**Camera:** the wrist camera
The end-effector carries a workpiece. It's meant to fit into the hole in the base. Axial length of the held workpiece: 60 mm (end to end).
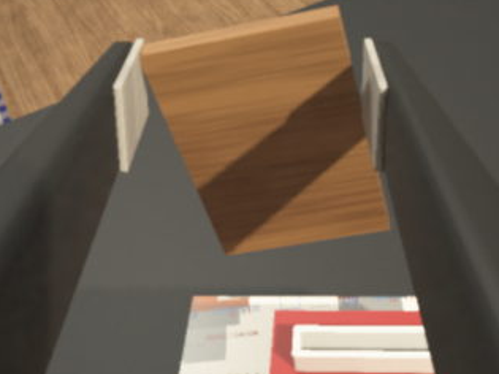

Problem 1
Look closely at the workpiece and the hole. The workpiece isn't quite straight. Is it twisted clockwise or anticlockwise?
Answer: anticlockwise
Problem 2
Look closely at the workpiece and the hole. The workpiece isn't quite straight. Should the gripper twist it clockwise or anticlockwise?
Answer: clockwise
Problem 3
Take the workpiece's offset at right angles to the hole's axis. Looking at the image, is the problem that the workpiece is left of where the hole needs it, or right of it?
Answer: It's left of it.
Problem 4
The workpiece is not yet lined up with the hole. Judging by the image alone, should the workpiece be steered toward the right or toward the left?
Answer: Toward the right
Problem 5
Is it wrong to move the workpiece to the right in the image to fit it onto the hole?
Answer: No
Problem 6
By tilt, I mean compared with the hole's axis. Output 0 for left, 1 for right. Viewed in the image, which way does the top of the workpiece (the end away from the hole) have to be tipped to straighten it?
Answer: 1
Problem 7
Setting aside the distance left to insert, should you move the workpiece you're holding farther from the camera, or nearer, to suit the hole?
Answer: Nearer
